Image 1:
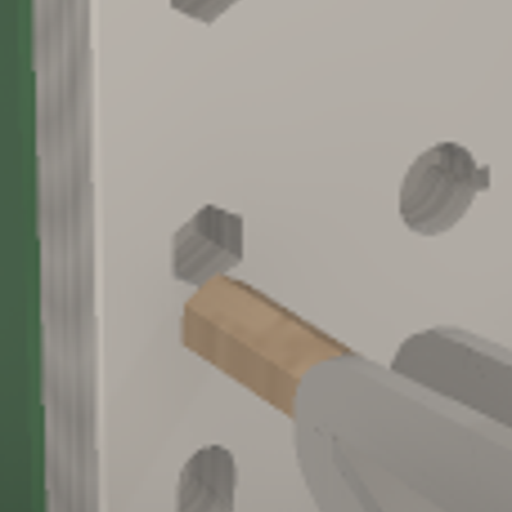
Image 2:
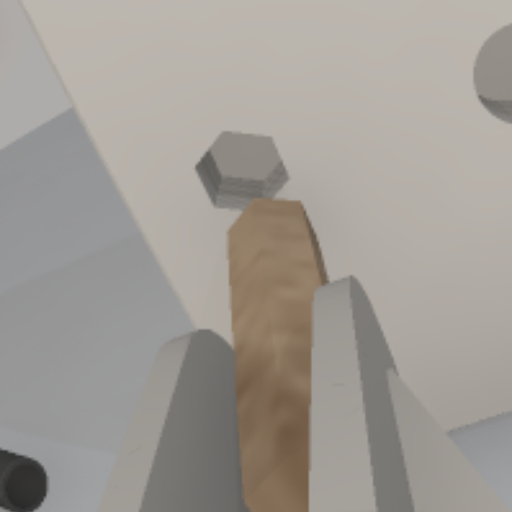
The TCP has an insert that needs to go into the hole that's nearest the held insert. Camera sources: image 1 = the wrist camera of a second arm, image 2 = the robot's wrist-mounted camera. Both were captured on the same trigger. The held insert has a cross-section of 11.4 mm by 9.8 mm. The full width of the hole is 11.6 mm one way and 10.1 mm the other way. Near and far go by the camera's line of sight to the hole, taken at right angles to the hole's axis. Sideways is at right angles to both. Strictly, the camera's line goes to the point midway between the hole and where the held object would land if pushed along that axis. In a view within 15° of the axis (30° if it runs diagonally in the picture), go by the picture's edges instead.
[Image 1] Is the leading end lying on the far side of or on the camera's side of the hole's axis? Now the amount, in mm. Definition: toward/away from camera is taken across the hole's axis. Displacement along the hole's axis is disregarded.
5.9 mm to the far side
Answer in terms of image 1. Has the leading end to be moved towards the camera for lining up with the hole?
yes
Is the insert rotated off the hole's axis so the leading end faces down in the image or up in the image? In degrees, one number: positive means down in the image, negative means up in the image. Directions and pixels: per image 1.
0.0
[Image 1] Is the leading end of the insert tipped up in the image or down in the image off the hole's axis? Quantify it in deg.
0.0°
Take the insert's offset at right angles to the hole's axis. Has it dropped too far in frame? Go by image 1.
Yes
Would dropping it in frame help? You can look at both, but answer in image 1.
No
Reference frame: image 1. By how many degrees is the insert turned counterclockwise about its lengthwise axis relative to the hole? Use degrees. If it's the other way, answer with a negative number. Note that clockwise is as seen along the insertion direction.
0.0
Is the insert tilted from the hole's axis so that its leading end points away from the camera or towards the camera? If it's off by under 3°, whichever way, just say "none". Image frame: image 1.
towards
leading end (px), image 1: (214, 313)
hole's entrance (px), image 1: (207, 247)
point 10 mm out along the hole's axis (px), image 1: (252, 275)
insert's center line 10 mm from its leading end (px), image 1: (264, 346)
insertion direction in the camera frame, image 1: [-0.59, -0.32, 0.74]
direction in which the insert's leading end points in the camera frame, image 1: [-0.65, -0.37, 0.67]
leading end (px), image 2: (272, 234)
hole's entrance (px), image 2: (242, 172)
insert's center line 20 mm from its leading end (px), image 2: (287, 326)
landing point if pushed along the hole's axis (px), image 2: (272, 231)
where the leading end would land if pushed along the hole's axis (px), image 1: (210, 310)
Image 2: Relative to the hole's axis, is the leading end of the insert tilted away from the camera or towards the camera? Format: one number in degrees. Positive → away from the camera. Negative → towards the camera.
-1.1
